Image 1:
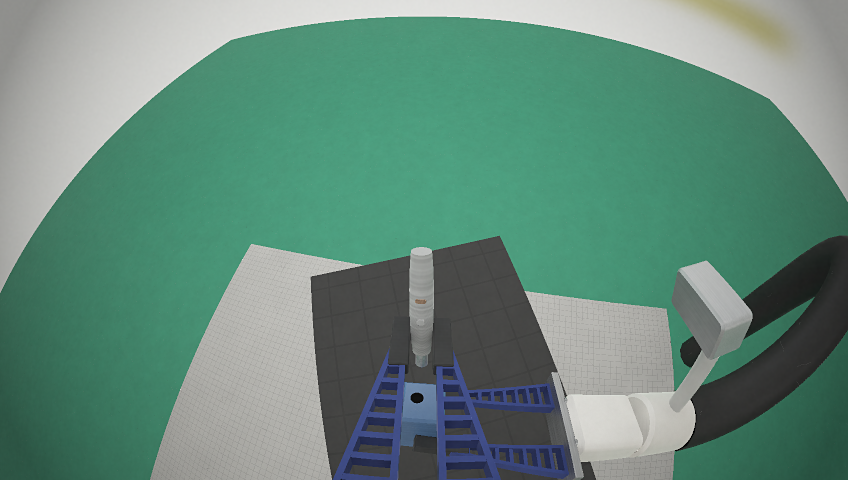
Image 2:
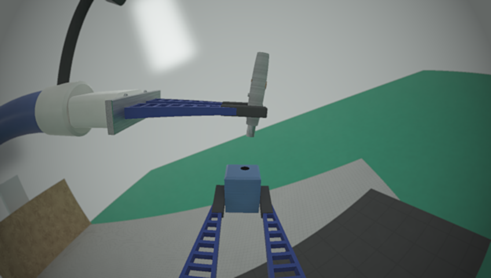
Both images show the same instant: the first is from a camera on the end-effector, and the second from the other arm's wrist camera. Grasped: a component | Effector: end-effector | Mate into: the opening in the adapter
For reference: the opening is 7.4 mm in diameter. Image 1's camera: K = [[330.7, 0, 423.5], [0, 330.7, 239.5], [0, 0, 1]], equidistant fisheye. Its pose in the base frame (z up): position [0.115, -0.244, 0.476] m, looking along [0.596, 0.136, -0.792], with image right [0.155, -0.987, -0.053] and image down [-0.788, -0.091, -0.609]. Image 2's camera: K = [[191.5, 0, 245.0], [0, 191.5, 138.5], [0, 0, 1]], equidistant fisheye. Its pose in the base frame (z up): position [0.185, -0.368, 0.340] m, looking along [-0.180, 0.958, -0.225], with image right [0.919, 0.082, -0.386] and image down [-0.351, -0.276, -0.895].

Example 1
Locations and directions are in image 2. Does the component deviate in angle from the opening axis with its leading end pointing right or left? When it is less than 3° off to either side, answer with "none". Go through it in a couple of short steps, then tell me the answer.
Leading end at [250, 136]
50 mm back along its center line: [260, 70]
If it were straight, that would be at [251, 69]
The difference has a component of 8.7 px right
At about 1.37 px/mm, that's 8.7 / 1.37 = 6.4 mm
Its rear end leans asin(6.4 / 50) = 7° that way, so its leading end points left
=> left
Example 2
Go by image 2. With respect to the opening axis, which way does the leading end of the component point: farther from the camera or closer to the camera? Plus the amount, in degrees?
3° closer
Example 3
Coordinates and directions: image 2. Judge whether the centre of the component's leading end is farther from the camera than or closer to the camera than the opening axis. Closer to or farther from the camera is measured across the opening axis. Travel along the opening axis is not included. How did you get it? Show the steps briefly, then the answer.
Image 2: leading end at [250, 136], opening at [244, 168]
Image 1: leading end at [421, 363], opening at [417, 397]
Let g be the gap along the axis, d the offset away from image 2's camera, and s the offset to the right in image 2
s ≈ 3.3 mm
In image 2 it looks 24.6 mm out along the axis: 0.9 g + 0.44 d - 0.01 s = 24.6
In image 1 it looks 1.7 mm across the axis (right is positive): -1.0 d + 0.08 s = 1.7
Solving: g = 28.1 mm, d = -1.4 mm
=> closer
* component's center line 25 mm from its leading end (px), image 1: [421, 325]
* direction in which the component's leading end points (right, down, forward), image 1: [0.00, 0.93, 0.36]
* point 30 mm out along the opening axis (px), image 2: [245, 133]
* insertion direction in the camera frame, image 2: [-0.02, 0.95, 0.30]
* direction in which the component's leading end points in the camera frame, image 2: [-0.15, 0.96, 0.25]
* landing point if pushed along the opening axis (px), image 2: [249, 169]
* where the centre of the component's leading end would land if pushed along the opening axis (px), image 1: [420, 393]
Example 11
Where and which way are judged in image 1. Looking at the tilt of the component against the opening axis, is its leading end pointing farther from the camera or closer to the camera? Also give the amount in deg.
8° closer
